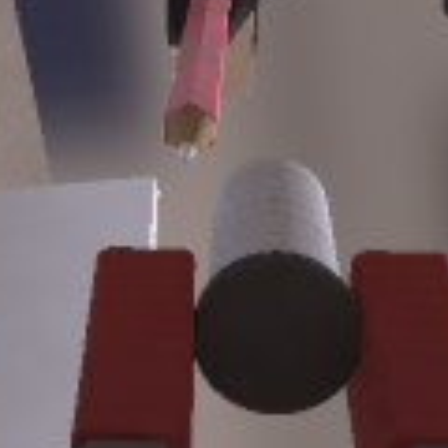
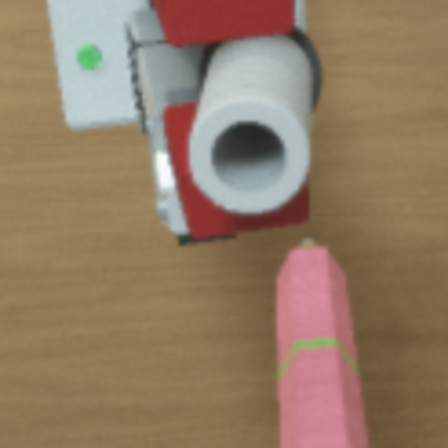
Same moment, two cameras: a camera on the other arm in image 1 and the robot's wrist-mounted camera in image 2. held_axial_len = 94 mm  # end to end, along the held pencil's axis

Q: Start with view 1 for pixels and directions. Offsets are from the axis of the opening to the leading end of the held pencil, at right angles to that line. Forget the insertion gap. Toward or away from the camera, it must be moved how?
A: Away from the camera
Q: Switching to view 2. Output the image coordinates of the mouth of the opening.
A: [248, 157]
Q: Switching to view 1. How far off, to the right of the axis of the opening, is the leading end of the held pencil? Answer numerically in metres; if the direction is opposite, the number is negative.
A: -0.0121
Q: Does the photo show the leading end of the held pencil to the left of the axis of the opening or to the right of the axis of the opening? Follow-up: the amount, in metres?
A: 0.0121 m left
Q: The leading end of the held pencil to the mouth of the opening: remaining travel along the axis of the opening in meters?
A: 0.0007 m
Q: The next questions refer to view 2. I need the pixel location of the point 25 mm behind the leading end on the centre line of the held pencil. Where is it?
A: [313, 321]
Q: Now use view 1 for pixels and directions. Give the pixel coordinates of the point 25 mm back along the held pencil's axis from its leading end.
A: [195, 99]
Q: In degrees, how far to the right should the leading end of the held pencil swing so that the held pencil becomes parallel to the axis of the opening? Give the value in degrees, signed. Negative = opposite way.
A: 1
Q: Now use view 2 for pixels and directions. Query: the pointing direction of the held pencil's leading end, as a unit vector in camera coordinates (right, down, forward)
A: [-0.05, -0.42, 0.91]
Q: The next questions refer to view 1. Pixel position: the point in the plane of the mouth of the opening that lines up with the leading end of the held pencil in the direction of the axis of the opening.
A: [185, 160]
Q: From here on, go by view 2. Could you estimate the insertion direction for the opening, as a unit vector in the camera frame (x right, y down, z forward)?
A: [-0.01, -0.43, 0.90]
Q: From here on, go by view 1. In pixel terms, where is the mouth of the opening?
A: [270, 208]
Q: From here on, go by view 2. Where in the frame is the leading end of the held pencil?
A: [307, 242]
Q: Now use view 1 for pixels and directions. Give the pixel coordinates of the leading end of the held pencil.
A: [185, 159]
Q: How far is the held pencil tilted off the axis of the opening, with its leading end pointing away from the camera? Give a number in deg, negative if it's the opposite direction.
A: 3
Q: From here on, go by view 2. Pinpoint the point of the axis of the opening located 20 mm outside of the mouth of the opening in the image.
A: [240, 213]
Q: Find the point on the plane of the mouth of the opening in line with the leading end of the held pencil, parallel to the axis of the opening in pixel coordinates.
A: [307, 240]
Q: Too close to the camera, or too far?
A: Too far.
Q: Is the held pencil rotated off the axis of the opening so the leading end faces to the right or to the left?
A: left
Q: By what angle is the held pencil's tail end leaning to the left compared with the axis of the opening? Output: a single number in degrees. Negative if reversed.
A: -2
